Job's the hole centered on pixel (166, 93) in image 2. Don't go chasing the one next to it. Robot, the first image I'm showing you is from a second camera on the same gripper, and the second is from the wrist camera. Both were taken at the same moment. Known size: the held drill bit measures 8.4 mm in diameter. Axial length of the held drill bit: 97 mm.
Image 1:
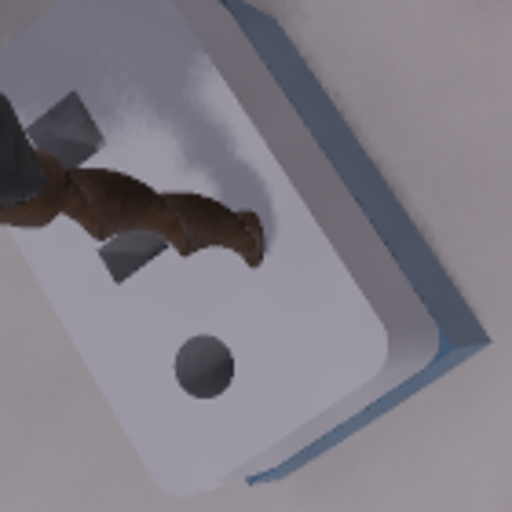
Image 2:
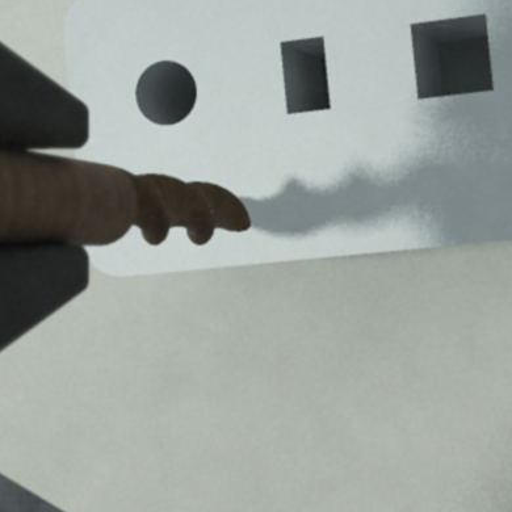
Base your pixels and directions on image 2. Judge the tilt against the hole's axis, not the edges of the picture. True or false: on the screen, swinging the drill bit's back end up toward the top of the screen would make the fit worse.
True

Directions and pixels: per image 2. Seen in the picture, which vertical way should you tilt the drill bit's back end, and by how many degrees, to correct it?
Down, 2°

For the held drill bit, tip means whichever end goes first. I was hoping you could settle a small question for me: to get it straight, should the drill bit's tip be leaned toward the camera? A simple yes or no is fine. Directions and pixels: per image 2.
Yes

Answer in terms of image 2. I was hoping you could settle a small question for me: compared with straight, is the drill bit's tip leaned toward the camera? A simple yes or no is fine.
No

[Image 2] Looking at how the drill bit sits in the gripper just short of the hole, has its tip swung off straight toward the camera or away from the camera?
Its tip has swung 4° away from the camera.

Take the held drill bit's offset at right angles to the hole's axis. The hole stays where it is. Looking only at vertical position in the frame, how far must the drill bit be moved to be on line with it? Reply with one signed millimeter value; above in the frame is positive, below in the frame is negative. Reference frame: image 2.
+16.7 mm

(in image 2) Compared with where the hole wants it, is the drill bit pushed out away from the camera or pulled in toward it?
Pulled in

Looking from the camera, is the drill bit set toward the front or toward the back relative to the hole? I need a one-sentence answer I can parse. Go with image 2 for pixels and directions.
It is set toward the front.

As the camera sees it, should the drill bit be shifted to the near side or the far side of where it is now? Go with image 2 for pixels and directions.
the far side
